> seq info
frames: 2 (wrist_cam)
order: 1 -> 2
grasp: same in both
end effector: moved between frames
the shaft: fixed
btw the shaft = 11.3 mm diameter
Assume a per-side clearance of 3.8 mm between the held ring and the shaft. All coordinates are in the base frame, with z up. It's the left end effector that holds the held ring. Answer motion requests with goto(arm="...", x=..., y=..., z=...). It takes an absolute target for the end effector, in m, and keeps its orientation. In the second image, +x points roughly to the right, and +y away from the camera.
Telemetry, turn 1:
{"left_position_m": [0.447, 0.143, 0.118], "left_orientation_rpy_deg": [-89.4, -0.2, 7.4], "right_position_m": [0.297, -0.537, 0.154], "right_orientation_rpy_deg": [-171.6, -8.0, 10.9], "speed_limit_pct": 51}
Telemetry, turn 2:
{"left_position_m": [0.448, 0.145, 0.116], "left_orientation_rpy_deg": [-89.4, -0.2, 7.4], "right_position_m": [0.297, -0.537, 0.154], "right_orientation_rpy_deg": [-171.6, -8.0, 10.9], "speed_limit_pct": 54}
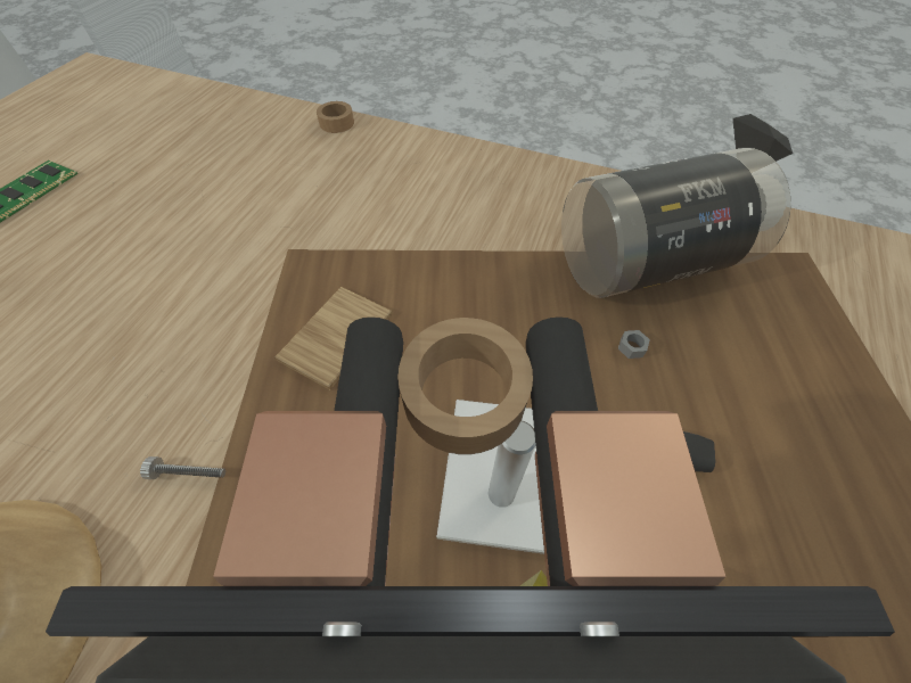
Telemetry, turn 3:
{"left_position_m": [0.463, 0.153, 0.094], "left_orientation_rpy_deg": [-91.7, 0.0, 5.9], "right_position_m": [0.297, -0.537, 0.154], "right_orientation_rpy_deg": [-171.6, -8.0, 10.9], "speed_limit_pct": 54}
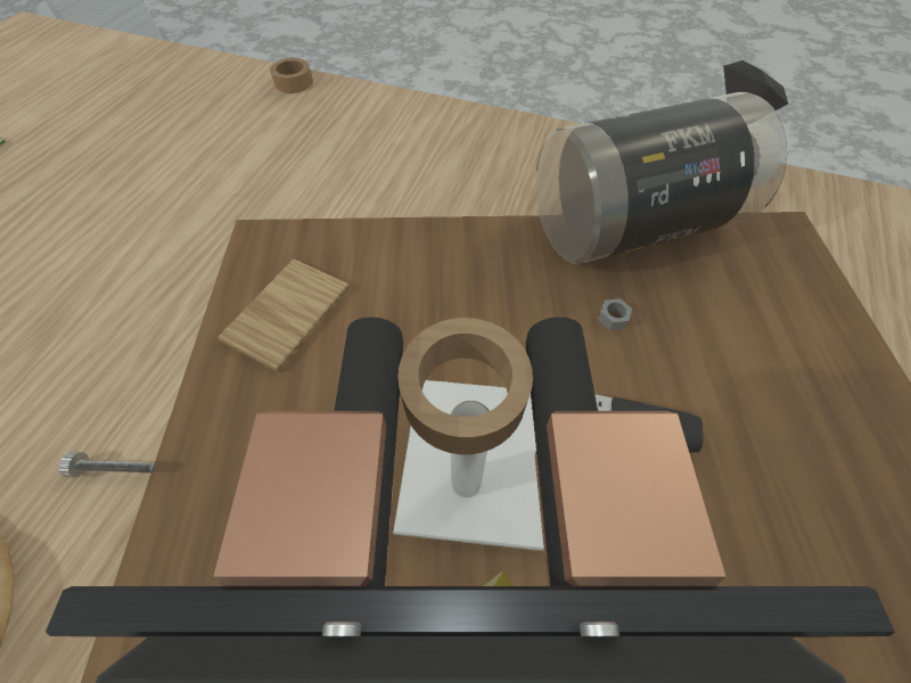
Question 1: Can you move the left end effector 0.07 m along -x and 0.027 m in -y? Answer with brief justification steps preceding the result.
Now at [0.463, 0.153, 0.094]
Move by [-0.070, -0.027, 0.000]
x: 0.463 - 0.070 = 0.393
y: 0.153 - 0.027 = 0.126
z: 0.094 + 0.000 = 0.094
Answer: goto(arm="left", x=0.393, y=0.126, z=0.094)

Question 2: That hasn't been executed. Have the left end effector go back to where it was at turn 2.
goto(arm="left", x=0.448, y=0.145, z=0.116)

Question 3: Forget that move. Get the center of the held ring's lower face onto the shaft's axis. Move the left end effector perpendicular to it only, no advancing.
goto(arm="left", x=0.465, y=0.155, z=0.094)
